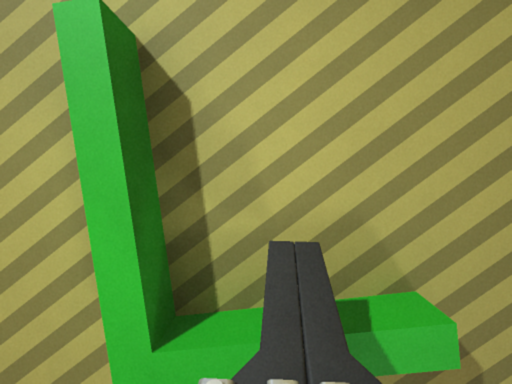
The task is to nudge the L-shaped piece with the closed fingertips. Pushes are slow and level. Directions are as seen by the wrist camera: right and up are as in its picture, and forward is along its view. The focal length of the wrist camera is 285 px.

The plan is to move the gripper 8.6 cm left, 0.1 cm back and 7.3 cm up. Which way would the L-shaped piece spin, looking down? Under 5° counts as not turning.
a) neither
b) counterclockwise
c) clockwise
b
